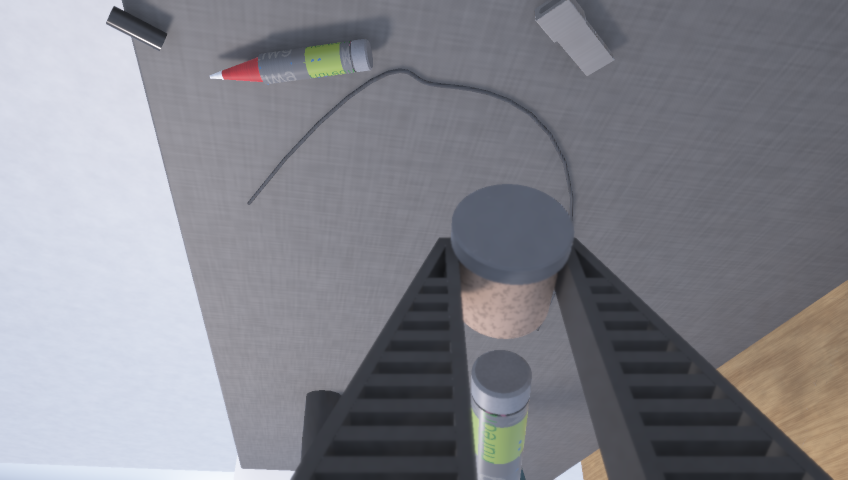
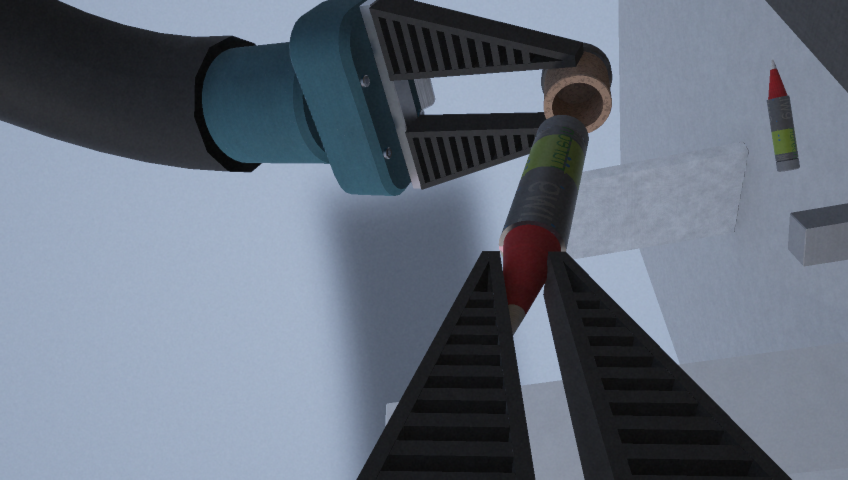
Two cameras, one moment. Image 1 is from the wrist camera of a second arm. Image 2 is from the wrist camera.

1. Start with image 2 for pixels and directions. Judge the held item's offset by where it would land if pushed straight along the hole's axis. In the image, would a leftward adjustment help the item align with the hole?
No
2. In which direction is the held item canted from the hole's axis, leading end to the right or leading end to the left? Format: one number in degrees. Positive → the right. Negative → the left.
7
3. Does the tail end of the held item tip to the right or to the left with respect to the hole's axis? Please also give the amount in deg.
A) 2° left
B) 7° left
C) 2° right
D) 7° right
B
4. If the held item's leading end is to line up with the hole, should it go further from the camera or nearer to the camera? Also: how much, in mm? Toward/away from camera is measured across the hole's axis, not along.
further, 1.8 mm
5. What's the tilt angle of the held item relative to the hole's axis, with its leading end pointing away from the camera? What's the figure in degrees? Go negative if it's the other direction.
2
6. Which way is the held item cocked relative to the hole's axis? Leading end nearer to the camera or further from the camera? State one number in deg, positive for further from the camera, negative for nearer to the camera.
2
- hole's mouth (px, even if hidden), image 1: (501, 300)
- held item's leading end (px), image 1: (501, 371)
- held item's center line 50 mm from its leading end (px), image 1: (495, 463)
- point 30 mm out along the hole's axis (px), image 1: (491, 362)
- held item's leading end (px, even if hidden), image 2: (562, 137)
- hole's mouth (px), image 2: (577, 106)
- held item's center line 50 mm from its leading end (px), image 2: (539, 220)
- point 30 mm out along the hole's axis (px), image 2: (579, 146)
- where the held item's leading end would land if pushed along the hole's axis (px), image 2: (562, 102)
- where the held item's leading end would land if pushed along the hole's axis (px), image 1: (511, 316)
